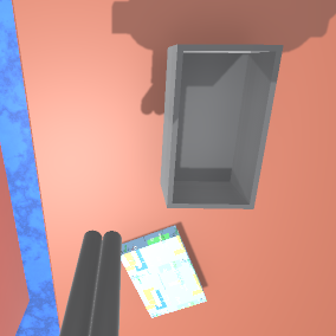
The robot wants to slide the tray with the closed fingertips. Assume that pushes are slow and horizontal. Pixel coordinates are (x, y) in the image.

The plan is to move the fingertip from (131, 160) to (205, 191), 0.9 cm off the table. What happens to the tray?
It slides, and turns counterclockwise by about 35° (seen from above).
